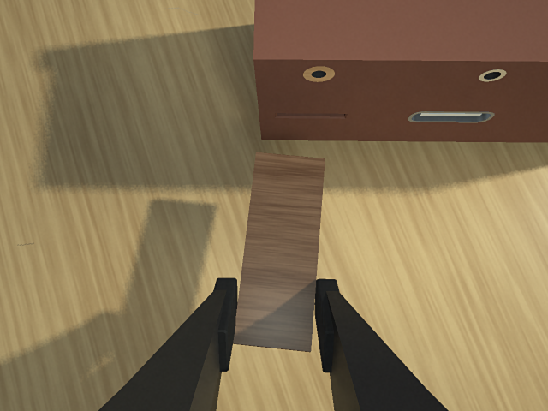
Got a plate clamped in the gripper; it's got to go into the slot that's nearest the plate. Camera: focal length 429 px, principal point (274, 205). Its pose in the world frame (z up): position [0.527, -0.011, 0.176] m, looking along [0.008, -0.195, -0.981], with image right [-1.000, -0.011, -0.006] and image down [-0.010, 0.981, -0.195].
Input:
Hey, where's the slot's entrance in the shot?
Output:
(310, 116)
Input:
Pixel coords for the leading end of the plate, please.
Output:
(290, 156)
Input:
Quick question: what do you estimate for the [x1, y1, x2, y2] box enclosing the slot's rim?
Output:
[276, 113, 345, 118]
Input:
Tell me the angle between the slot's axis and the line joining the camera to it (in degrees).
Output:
67°
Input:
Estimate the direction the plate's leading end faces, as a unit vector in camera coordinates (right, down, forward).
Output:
[0.10, -0.96, 0.27]
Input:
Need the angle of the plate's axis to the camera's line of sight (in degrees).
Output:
68°
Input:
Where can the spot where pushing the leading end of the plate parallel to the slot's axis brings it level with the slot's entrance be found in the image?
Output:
(290, 116)
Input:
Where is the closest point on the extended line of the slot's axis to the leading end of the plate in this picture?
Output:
(310, 156)
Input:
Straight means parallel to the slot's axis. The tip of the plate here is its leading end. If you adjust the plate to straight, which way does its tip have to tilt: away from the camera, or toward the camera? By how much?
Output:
Toward the camera, 5 degrees
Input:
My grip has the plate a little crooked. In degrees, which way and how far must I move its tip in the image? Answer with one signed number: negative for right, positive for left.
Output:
5°
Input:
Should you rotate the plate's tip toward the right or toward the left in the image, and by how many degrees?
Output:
Toward the left, 5°
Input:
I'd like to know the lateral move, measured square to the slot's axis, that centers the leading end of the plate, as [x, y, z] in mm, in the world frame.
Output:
[-7.0, 0.0, 0.6]
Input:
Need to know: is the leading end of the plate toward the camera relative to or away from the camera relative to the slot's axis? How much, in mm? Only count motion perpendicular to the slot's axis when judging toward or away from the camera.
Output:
0 mm
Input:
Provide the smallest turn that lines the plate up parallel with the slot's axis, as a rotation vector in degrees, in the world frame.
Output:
[-4, 0, 5]
